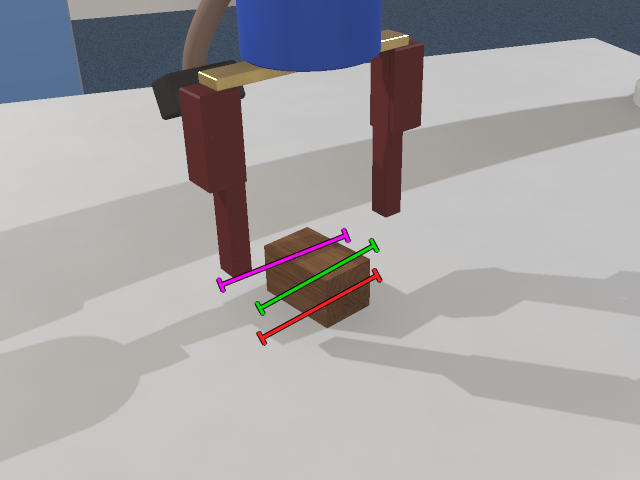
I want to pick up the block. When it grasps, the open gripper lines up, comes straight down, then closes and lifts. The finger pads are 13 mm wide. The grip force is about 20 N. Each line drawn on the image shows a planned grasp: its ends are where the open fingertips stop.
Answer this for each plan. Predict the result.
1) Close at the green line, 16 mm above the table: It's held firmly, and lifts cleanly.
